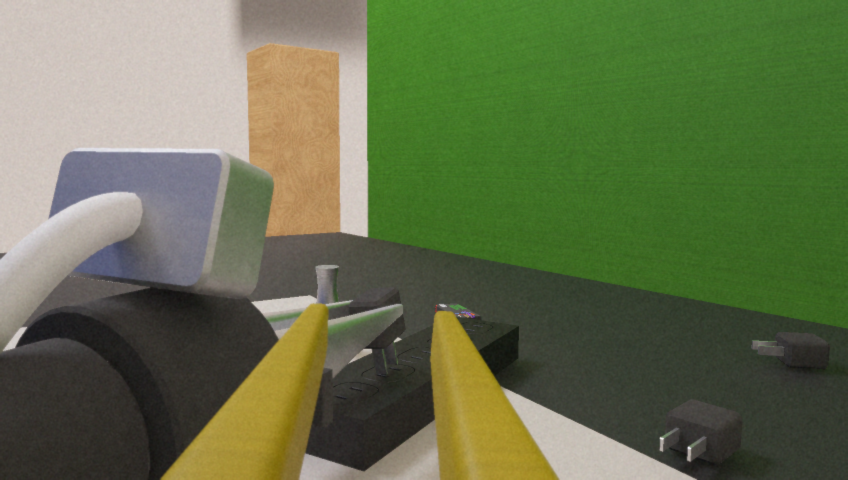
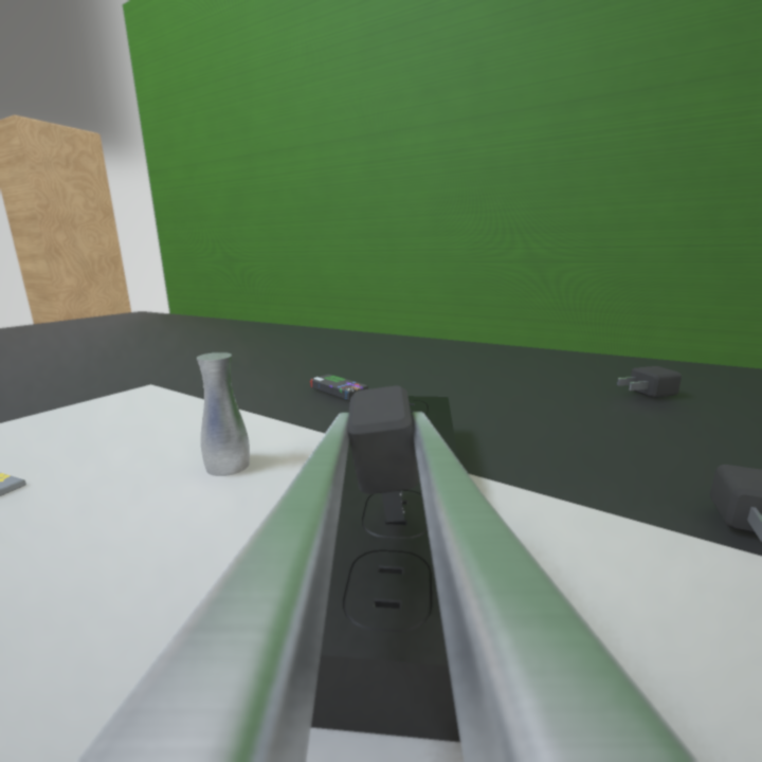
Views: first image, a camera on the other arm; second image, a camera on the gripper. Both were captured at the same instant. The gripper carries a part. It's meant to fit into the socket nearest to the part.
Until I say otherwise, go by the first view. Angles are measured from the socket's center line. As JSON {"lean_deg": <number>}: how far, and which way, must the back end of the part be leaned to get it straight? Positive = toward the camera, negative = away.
{"lean_deg": -4}

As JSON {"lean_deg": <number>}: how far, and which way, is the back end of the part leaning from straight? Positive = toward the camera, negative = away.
{"lean_deg": 4}

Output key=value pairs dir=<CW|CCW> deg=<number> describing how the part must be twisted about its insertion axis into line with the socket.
dir=CW deg=6

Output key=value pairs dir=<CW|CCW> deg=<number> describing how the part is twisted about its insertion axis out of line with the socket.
dir=CCW deg=6

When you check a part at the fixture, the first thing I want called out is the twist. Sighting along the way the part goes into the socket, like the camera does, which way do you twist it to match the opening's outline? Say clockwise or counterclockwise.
clockwise

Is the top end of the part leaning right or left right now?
Left
